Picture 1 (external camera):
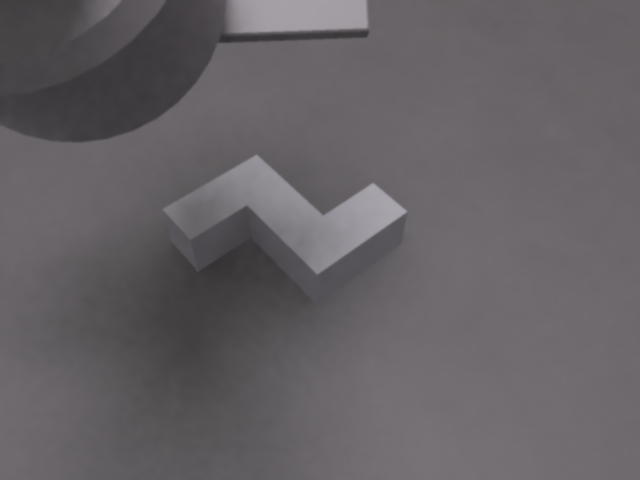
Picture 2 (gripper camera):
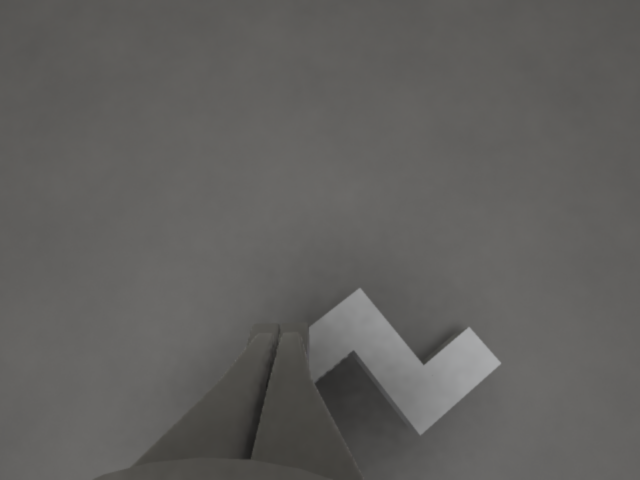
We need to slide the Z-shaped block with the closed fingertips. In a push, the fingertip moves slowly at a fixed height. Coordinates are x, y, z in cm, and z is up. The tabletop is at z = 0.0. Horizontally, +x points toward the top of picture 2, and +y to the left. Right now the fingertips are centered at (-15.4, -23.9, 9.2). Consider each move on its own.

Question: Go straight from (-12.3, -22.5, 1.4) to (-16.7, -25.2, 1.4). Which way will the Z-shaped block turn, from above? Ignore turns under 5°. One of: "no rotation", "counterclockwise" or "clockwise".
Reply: counterclockwise

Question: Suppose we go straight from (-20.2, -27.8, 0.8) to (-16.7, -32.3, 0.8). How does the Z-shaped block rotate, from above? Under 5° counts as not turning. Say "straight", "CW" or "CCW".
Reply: CCW

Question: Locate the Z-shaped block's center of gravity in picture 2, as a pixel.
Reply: (385, 359)

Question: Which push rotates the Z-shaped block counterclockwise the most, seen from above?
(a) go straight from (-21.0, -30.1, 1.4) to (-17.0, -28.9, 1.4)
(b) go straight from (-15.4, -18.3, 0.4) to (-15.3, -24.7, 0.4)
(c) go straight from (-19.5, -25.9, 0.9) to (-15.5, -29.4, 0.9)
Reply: (c)

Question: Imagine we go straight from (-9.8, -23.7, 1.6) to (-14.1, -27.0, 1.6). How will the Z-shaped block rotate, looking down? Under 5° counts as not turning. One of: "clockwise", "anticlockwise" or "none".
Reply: none
